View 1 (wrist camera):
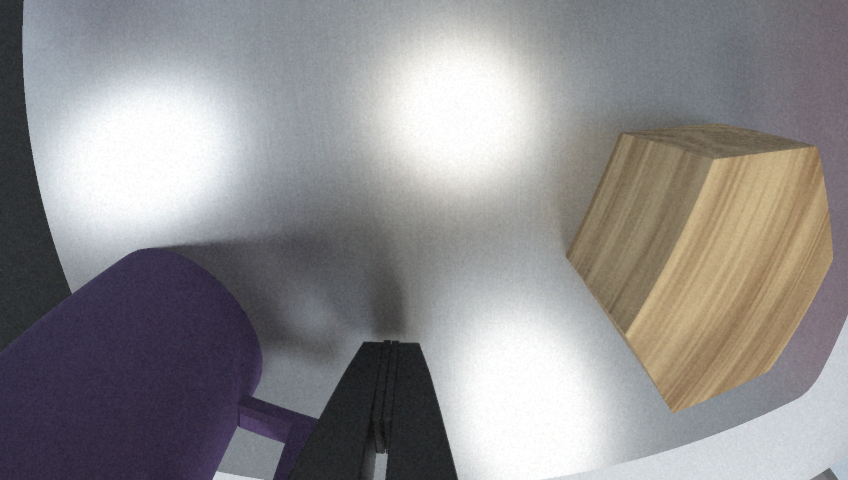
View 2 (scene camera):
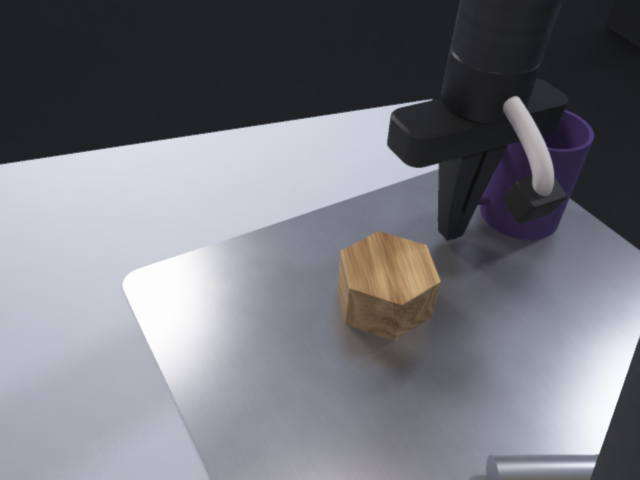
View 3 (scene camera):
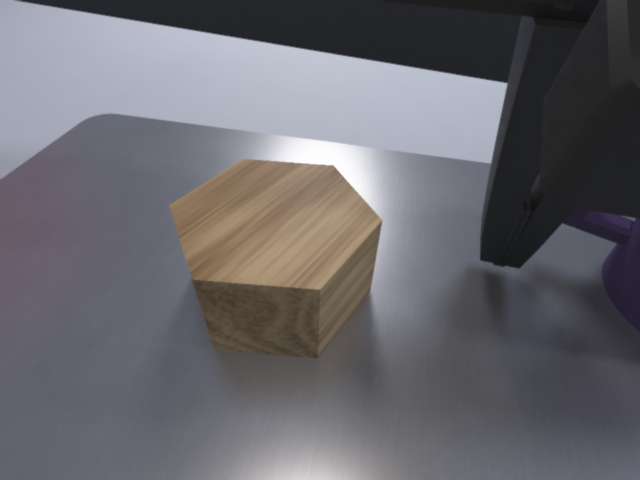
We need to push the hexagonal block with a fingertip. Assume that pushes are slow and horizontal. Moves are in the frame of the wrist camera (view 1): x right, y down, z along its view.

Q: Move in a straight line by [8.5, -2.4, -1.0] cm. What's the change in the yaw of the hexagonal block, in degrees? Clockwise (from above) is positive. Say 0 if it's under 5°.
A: -14
